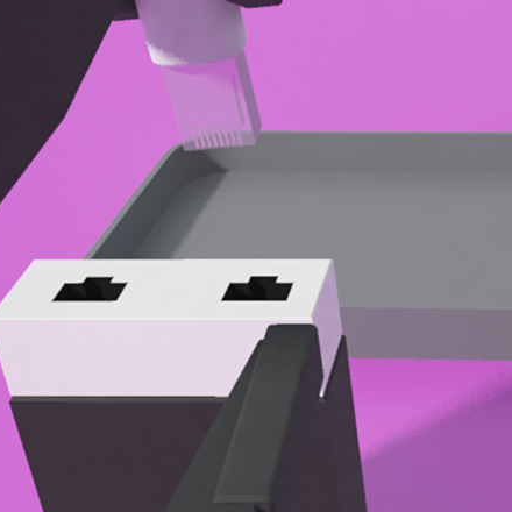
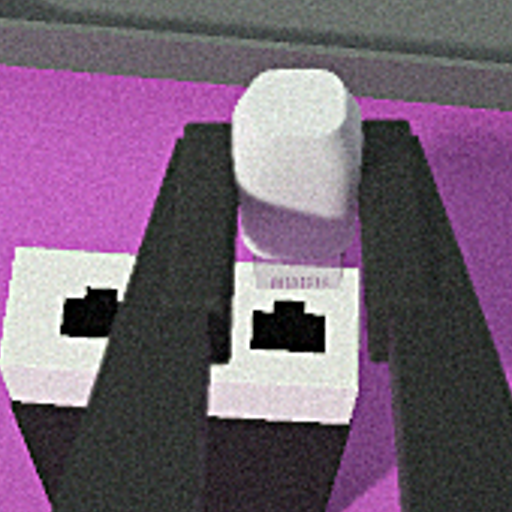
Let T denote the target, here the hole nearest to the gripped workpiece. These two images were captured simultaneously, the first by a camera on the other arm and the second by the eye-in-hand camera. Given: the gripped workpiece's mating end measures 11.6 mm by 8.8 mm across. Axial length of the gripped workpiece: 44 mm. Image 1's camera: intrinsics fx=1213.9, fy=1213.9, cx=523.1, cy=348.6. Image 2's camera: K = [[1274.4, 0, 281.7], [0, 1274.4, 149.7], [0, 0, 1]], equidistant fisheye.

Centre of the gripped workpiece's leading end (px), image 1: (224,139)
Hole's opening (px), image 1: (257,291)
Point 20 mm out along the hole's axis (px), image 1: (240,189)
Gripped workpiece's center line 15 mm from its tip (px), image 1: (201,51)
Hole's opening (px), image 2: (288,331)
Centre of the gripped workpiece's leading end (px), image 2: (298,267)
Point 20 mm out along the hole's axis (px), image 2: (296,276)
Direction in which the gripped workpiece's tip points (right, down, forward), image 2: [0.02, 0.48, 0.88]
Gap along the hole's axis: 31 mm
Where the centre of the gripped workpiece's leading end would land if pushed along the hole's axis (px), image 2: (286,355)
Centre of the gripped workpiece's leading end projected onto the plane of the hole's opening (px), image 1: (251,303)

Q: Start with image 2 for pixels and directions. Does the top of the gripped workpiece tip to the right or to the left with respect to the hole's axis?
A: Left

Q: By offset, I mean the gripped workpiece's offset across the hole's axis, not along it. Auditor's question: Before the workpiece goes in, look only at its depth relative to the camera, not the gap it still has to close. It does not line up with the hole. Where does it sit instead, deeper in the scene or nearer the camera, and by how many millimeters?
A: Nearer the camera, 4 mm

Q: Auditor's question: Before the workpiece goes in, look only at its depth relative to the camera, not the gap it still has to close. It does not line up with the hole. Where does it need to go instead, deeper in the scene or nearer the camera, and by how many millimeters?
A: Deeper in the scene, 4 mm

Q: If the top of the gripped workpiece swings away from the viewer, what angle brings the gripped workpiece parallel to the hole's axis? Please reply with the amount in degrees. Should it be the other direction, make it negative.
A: 3.9

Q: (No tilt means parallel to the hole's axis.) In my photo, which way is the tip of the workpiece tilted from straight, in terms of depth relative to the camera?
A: Away from the camera

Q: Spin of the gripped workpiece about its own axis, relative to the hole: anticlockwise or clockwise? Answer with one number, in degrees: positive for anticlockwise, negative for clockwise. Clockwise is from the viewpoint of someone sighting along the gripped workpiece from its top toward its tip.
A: 2.8

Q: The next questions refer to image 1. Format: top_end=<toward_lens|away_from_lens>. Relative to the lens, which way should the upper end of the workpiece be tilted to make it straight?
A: top_end=away_from_lens

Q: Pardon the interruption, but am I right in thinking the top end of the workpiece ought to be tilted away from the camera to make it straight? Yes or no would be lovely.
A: Yes
